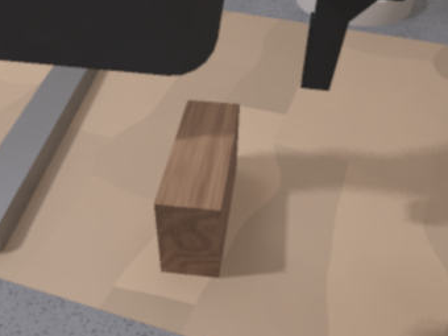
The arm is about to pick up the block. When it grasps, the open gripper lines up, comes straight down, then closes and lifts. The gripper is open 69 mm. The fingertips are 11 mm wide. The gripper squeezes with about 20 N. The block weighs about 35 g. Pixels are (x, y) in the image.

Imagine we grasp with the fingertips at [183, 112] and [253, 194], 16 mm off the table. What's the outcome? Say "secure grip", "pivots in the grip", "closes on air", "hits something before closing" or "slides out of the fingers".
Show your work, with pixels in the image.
Way in: clear.
The fingers overlap it by 20 mm from their tips.
They meet a corner or a slope.
That's too steep for friction to hold.
Answer: slides out of the fingers
